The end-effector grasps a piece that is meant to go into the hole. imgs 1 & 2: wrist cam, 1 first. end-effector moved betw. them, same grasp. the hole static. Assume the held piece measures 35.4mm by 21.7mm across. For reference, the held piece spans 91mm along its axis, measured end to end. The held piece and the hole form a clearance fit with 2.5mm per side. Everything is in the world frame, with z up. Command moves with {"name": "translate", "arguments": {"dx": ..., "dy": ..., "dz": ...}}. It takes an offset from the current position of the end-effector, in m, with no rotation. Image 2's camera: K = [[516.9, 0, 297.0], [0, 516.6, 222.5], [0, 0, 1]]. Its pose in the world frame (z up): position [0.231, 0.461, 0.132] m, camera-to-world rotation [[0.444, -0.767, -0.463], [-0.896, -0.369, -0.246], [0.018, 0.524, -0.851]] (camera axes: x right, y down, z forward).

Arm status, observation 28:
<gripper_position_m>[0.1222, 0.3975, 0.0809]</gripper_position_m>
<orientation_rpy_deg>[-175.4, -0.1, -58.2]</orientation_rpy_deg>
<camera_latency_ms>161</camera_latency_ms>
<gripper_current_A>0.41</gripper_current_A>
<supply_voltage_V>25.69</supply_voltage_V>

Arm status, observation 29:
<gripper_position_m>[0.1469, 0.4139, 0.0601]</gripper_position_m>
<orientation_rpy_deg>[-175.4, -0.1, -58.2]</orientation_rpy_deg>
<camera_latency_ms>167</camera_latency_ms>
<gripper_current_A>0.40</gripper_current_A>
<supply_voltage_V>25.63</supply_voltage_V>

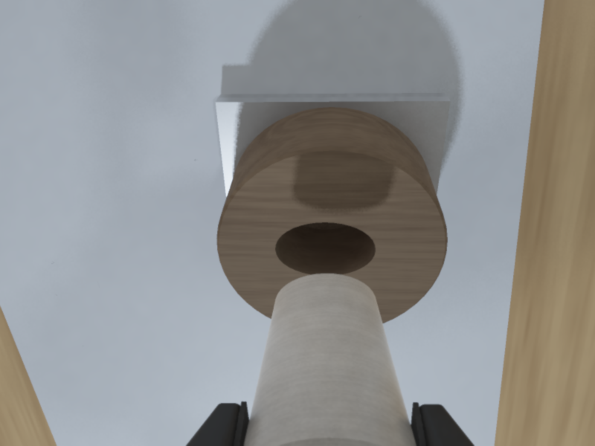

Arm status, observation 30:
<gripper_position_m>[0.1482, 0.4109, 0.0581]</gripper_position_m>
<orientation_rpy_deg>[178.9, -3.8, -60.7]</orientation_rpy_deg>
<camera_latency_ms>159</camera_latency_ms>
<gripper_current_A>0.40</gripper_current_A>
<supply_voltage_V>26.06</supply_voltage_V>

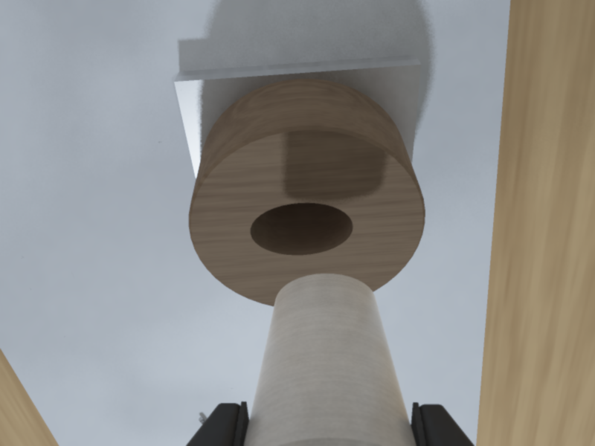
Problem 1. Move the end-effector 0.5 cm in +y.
{"name": "translate", "arguments": {"dx": 0.0000, "dy": 0.0050, "dz": 0.0000}}

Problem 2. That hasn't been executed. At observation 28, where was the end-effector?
[0.1222, 0.3975, 0.0809]
